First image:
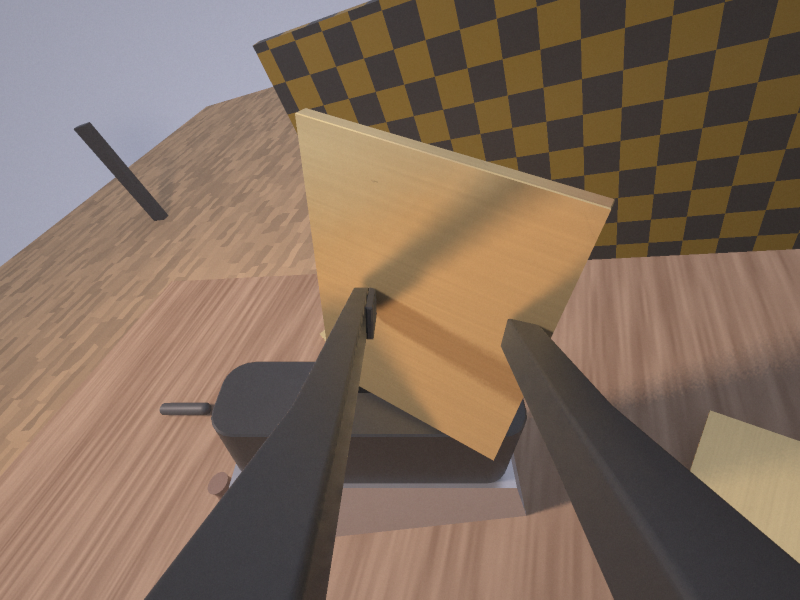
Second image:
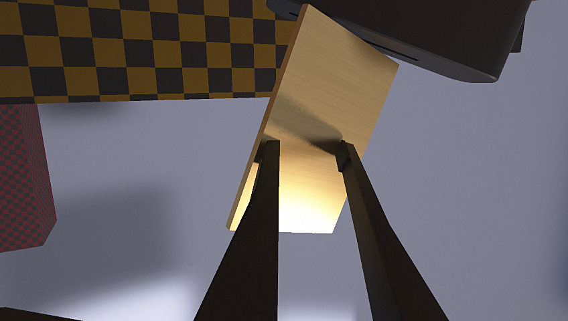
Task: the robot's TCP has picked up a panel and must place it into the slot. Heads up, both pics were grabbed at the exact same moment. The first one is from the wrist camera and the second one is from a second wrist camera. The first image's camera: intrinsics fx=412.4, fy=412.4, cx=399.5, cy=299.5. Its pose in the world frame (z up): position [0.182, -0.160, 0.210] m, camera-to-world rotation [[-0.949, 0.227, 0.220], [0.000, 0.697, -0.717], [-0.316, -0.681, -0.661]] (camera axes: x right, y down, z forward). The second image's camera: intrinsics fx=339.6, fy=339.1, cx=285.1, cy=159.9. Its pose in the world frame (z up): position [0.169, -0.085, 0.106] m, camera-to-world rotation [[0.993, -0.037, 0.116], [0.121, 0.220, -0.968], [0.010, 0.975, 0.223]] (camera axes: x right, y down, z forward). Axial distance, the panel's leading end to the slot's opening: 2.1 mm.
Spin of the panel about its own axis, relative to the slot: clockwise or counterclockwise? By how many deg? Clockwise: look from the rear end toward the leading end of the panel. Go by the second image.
Clockwise, 31 degrees
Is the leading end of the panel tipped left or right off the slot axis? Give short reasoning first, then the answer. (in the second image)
Leading end at [357, 38]
50 mm back along its center line: [317, 144]
If it were straight, that would be at [321, 145]
The difference has a component of 3.6 px left
At about 2.16 px/mm, that's 3.6 / 2.16 = 1.7 mm
Its rear end leans asin(1.7 / 50) = 2° that way, so its leading end points right
Answer: Right
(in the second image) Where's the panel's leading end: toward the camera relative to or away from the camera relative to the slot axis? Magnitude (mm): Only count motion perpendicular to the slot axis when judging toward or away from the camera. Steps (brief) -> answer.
The second image: leading end at [357, 38], slot at [356, 37]
The first image: leading end at [408, 408], slot at [403, 388]
Let g be the gap along the axis, d the offset away from the second image's camera, and s the offset to the right in the second image
s ≈ 0.8 mm
In the second image it looks 0.0 mm out along the axis: 0.98 g + 0.21 d = 0.0
In the first image it looks -6.7 mm out along the axis: 0.56 g + 0.8 d - 0.23 s = -6.7
Solving: g = 2.1 mm, d = -9.6 mm
Answer: Toward, 9.6 mm
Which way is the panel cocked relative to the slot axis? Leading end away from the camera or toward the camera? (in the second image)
Away
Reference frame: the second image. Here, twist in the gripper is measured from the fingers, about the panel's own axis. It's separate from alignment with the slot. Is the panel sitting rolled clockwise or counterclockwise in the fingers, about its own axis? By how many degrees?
Clockwise, 31 degrees
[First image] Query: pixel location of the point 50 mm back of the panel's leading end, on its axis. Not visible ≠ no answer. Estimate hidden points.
[418, 311]
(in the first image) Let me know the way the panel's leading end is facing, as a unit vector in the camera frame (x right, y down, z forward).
[-0.04, 0.70, 0.71]
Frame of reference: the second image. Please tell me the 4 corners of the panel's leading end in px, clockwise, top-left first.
[302, 3], [308, 3], [399, 64], [393, 63]
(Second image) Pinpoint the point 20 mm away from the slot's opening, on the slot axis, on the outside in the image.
[341, 79]
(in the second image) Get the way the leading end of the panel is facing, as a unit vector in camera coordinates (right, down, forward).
[0.34, -0.93, -0.15]
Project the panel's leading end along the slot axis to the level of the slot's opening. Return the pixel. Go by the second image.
[359, 33]
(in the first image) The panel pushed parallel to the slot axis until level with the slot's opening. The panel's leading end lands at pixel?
[408, 411]
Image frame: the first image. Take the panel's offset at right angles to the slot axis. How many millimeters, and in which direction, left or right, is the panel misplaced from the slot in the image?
2.0 mm, right
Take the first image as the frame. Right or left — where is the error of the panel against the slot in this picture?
Right
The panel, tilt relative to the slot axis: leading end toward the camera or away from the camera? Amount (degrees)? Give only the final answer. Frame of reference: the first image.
Away, 1 degree
